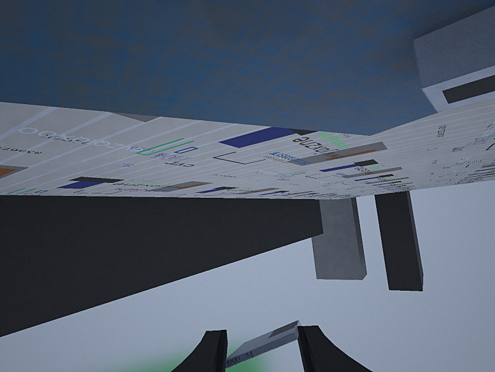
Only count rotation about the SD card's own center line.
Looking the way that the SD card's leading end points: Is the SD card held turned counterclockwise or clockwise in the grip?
Counterclockwise
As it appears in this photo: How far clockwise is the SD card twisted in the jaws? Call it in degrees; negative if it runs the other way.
-19
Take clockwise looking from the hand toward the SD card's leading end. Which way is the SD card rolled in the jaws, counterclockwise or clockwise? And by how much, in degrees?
Counterclockwise, 19 deg
